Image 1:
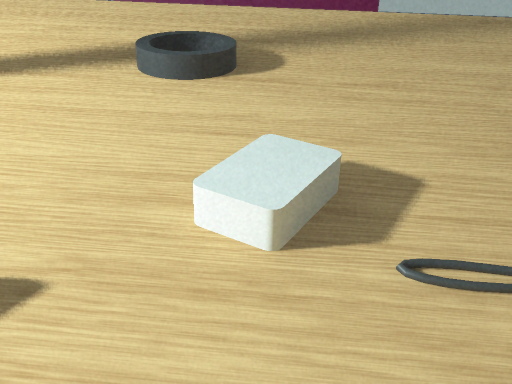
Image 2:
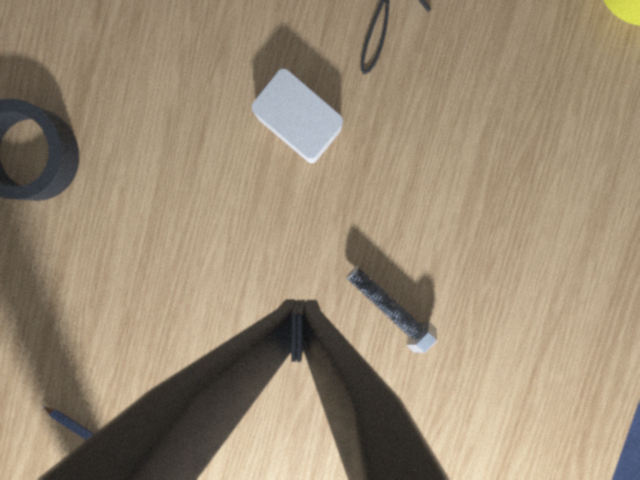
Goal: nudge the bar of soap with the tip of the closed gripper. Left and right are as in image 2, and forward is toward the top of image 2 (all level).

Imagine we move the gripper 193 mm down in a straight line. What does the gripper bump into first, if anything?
Nothing
